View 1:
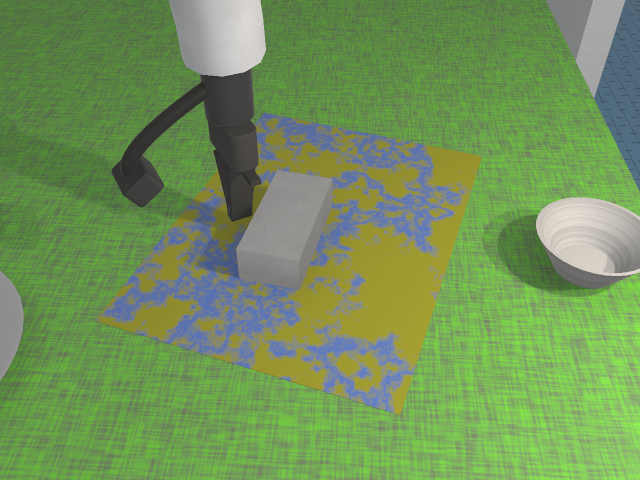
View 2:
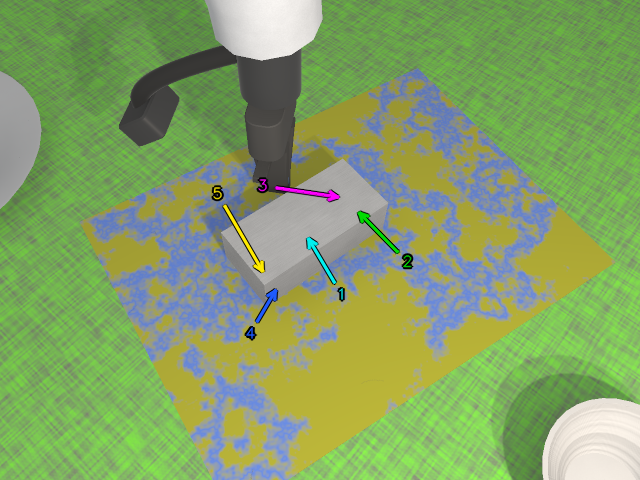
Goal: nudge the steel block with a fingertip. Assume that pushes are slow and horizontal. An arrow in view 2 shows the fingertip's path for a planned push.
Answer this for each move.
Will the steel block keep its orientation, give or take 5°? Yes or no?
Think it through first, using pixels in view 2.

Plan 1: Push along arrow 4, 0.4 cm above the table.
Center of mass: (306, 230)
Path: (257, 321) to (275, 290)
The line of the push goes through the center of mass.
That leaves almost no lever to turn it.
Answer: Yes
